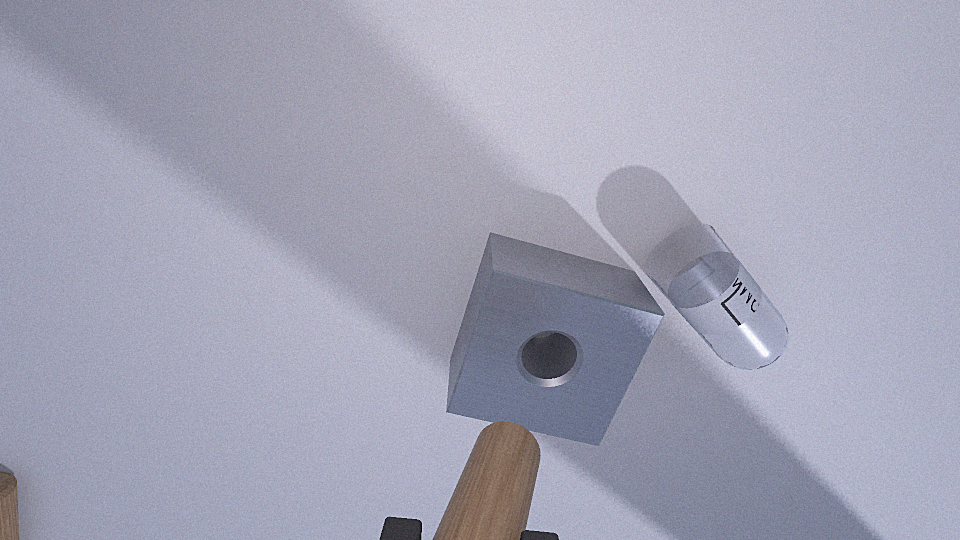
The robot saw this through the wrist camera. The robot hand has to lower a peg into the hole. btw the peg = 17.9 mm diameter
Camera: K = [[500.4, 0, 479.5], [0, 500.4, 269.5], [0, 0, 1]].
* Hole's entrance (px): (549, 359)
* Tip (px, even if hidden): (509, 446)
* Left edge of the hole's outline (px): (522, 363)
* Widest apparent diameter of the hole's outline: 56 px
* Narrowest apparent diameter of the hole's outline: 47 px
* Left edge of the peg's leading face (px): (485, 447)
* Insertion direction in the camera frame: [-0.01, -0.41, 0.91]
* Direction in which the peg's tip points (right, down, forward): [0.24, -0.23, 0.94]
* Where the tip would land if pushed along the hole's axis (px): (503, 377)
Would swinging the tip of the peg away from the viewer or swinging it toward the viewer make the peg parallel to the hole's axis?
Toward
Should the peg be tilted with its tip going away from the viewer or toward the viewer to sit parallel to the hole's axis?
Toward
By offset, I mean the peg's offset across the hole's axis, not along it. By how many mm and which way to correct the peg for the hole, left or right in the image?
16 mm right
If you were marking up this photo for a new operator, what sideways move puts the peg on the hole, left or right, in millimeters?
Right, 16 mm
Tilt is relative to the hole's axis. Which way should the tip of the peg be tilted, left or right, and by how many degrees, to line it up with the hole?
Left, 12 degrees
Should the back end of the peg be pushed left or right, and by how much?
Right, 12°
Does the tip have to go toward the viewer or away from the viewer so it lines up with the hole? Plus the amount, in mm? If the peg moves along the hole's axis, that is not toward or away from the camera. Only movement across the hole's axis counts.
Toward, 4 mm
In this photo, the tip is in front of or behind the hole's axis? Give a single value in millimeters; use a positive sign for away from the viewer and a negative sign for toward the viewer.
4
